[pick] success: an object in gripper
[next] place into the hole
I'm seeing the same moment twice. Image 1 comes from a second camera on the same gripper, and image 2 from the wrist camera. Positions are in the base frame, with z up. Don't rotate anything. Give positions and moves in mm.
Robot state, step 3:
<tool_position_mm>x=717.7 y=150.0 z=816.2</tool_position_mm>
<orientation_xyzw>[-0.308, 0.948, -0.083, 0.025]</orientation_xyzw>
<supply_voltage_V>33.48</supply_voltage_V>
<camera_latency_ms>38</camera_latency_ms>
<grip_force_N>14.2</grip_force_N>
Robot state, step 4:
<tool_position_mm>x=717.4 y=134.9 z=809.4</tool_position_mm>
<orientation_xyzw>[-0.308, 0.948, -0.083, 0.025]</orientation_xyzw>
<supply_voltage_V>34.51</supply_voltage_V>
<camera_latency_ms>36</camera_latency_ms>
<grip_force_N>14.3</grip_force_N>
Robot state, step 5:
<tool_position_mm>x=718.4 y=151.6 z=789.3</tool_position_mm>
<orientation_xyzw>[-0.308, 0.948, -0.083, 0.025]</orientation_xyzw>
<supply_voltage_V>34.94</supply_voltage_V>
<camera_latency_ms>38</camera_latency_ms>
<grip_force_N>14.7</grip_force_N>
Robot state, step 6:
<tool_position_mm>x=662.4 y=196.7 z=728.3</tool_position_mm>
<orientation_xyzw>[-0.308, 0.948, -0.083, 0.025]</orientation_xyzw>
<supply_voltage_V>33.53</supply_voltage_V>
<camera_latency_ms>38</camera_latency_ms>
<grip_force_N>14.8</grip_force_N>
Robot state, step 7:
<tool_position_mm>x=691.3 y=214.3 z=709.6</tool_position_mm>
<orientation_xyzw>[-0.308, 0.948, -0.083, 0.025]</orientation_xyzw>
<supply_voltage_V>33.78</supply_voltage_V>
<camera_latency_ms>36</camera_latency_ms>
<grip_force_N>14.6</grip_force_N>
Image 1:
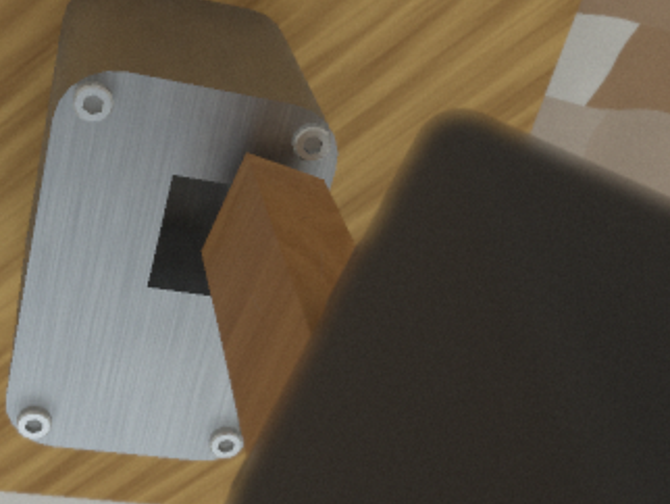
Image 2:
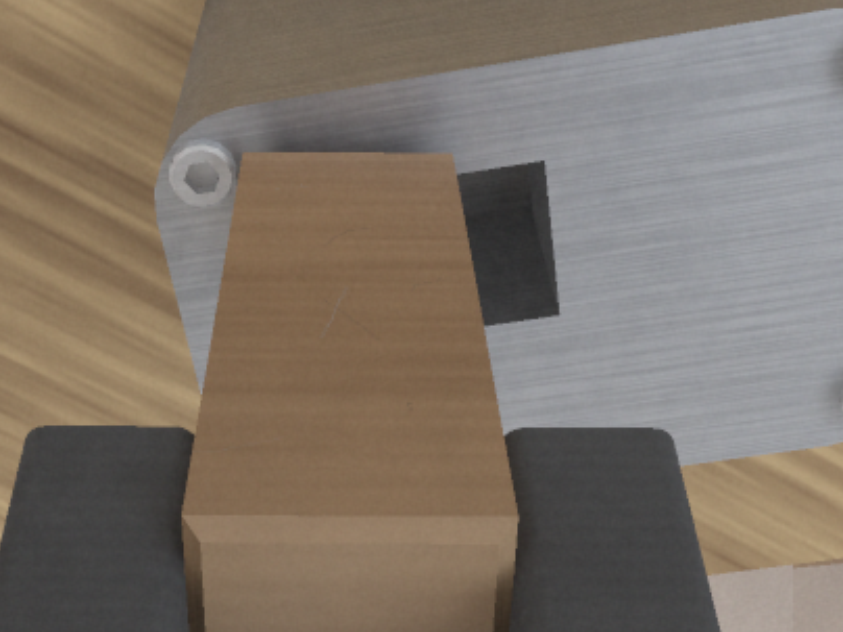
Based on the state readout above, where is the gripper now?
x=691.3 y=214.3 z=709.6
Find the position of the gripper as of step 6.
x=662.4 y=196.7 z=728.3
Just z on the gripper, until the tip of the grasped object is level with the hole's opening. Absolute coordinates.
x=691.3 y=214.3 z=706.3
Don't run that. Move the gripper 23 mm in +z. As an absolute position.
x=691.3 y=214.3 z=732.6
